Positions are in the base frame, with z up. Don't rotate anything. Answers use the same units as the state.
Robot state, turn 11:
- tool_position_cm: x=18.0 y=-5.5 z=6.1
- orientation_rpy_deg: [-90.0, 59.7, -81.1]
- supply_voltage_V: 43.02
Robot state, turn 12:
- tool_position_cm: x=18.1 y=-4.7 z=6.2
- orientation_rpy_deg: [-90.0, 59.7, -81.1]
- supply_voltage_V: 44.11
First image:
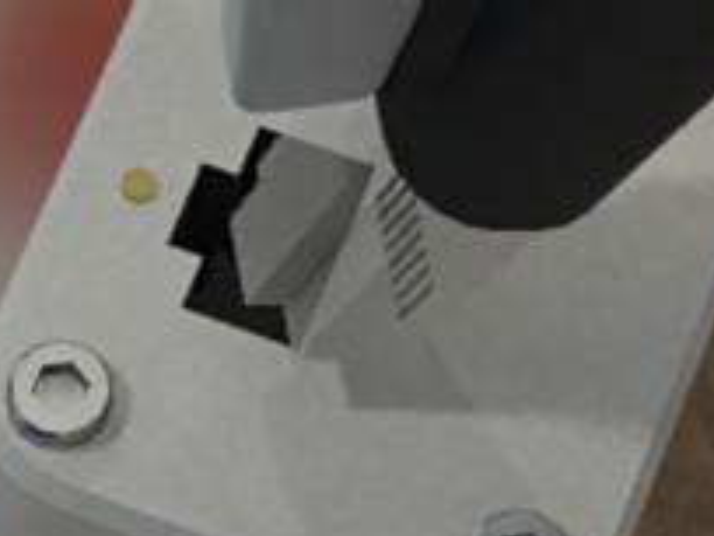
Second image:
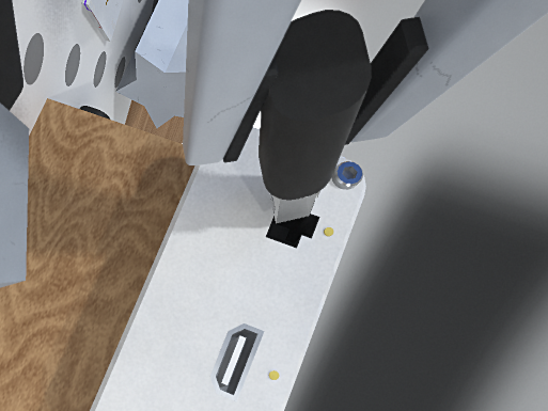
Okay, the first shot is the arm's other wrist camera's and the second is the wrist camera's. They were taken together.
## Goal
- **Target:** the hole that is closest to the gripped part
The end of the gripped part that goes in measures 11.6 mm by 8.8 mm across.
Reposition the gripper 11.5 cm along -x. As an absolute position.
x=6.6 y=-4.7 z=6.2

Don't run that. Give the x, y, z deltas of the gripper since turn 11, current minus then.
x=0.1 y=0.8 z=0.1
